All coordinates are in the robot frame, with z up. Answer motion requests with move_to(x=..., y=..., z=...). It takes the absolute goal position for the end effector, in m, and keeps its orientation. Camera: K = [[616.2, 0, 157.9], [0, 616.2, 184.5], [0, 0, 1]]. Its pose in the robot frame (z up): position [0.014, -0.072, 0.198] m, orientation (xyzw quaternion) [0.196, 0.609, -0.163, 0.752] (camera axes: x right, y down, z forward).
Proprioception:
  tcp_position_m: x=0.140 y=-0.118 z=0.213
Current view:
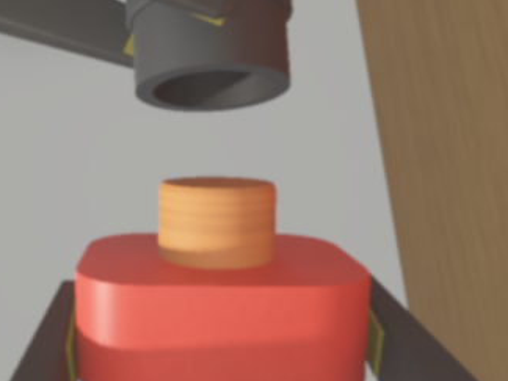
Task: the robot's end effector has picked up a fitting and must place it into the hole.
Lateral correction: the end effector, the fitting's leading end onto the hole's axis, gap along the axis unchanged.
move_to(x=0.150, y=-0.122, z=0.214)
